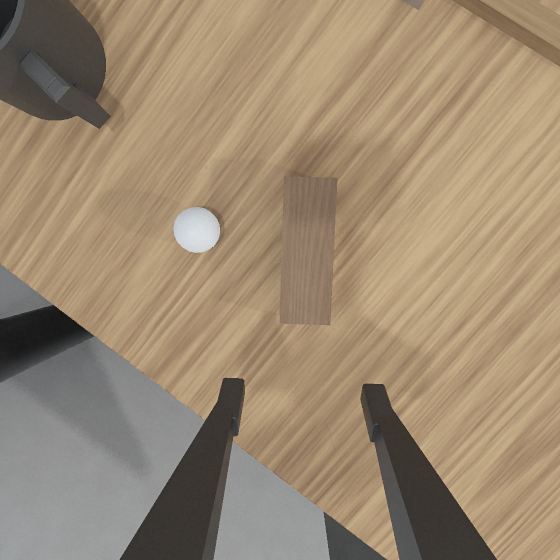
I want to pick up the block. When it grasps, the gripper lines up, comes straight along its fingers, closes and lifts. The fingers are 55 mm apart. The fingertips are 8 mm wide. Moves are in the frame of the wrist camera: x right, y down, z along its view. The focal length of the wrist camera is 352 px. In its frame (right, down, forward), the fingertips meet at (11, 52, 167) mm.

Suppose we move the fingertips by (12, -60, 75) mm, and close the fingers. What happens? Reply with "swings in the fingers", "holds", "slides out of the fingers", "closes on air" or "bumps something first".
closes on air
